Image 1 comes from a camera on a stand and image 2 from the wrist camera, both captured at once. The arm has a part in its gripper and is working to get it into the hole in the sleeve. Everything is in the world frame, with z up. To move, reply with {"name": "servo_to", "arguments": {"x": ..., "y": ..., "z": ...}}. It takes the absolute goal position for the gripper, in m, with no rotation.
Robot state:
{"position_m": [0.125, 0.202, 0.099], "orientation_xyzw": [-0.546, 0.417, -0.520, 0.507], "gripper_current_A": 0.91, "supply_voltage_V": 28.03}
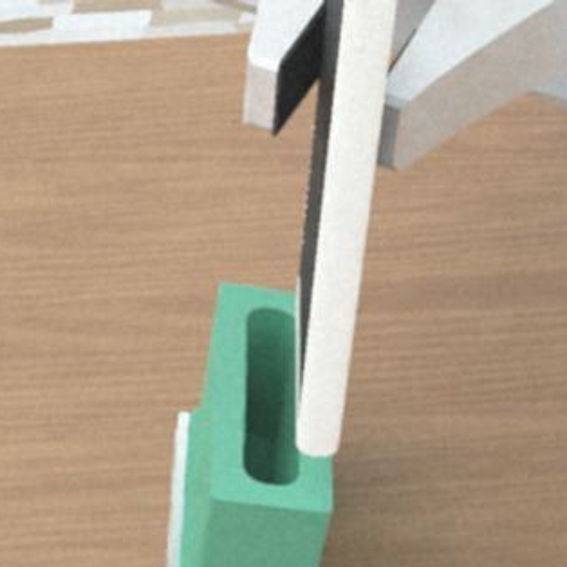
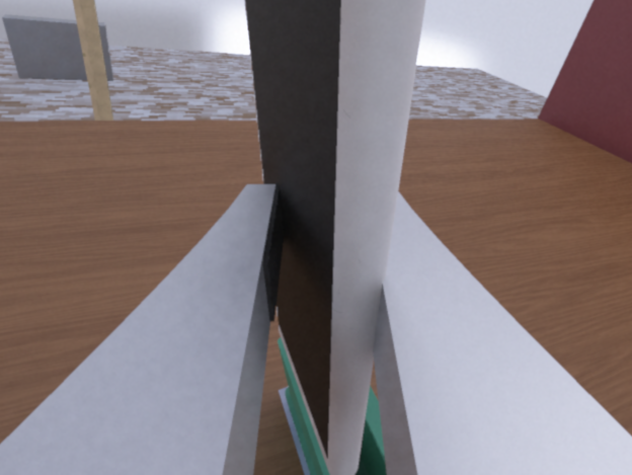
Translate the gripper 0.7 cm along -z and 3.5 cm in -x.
{"name": "servo_to", "arguments": {"x": 0.090, "y": 0.202, "z": 0.092}}
